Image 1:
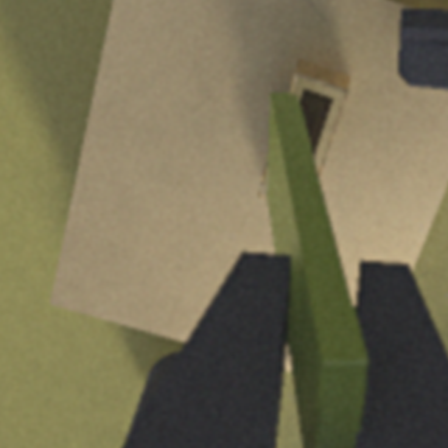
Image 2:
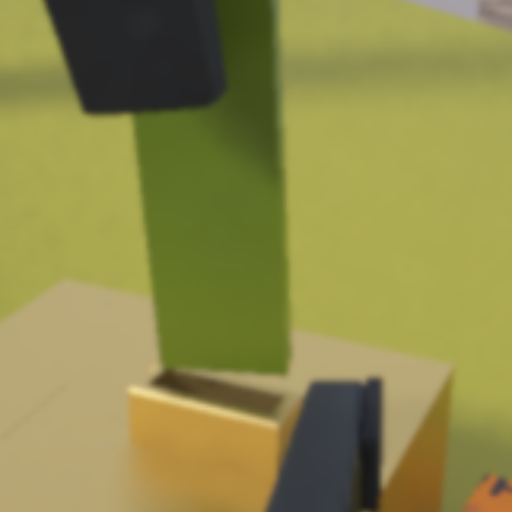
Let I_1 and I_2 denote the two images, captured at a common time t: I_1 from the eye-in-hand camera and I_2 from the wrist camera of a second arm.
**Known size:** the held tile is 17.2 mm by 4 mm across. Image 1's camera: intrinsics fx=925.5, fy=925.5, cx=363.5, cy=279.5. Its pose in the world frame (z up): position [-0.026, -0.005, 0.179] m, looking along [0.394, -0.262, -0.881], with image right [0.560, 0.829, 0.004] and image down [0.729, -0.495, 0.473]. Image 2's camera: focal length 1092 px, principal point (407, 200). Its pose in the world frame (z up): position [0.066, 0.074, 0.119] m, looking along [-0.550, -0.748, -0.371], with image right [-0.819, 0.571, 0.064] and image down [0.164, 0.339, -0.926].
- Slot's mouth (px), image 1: (301, 146)
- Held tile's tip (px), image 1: (281, 145)
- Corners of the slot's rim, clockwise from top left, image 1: (303, 88), (334, 98), (299, 200), (270, 191)
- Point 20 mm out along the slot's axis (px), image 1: (293, 195)
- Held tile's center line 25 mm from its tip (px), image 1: (295, 217)
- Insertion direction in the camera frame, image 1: [0.00, -0.47, 0.88]
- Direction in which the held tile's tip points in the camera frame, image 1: [-0.15, -0.50, 0.85]
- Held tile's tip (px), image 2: (227, 363)
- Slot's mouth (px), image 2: (216, 390)
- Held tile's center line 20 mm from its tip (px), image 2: (217, 238)
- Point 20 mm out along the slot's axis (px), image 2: (216, 254)
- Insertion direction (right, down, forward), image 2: [-0.06, 0.93, 0.37]
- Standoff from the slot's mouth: 2.4 mm
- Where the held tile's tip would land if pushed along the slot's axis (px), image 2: (226, 379)
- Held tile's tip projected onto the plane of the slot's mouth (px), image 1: (282, 140)
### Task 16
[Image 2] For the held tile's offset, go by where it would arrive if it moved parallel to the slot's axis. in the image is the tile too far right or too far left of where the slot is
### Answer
too far right
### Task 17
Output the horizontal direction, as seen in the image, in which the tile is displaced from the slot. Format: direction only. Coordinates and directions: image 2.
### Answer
right
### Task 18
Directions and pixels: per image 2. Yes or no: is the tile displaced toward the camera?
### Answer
No
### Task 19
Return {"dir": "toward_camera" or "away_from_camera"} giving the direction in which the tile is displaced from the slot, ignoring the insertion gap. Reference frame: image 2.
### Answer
{"dir": "away_from_camera"}
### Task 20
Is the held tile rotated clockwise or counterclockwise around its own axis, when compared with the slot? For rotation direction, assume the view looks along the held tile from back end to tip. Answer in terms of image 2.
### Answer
Counterclockwise
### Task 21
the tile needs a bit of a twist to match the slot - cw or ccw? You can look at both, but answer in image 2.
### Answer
cw
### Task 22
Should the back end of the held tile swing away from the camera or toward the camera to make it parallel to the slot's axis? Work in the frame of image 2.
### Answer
Away
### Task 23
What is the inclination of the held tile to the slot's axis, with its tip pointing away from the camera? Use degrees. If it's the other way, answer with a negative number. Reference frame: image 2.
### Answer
8
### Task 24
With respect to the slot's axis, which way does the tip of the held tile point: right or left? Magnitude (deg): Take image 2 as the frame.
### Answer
Right, 4°
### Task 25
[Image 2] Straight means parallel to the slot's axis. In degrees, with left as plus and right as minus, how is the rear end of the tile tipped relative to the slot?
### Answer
+4°
